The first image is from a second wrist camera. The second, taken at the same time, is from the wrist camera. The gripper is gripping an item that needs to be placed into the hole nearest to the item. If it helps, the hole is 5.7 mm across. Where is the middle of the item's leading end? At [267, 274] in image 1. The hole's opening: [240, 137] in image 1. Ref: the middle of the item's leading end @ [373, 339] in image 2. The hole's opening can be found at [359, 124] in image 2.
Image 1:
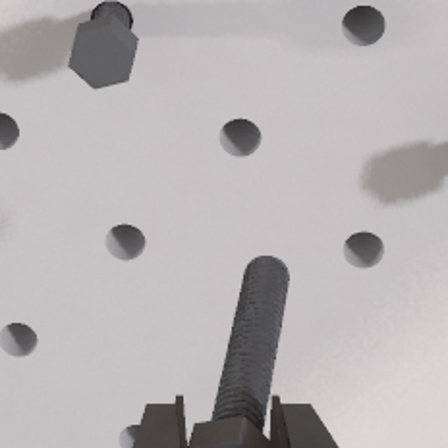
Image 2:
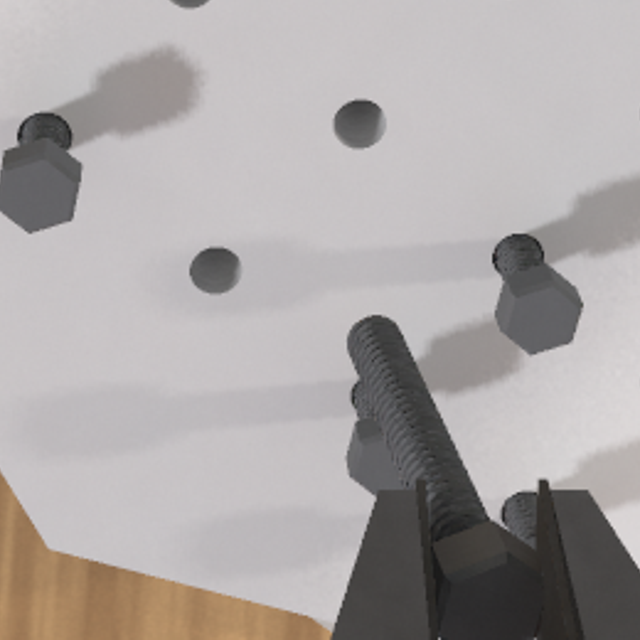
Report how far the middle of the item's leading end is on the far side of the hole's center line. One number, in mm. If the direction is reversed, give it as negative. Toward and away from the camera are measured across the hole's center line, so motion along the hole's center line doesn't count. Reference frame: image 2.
1.5
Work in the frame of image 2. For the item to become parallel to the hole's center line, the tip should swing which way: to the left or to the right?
Right
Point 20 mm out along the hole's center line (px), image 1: [239, 202]
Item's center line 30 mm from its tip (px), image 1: [235, 431]
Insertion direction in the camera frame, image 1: [0.09, -0.35, 0.93]
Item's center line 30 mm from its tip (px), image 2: [462, 542]
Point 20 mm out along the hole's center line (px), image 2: [380, 205]
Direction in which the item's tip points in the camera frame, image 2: [-0.19, -0.35, 0.92]
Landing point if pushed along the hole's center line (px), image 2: [331, 144]
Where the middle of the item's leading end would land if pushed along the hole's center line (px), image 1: [263, 123]
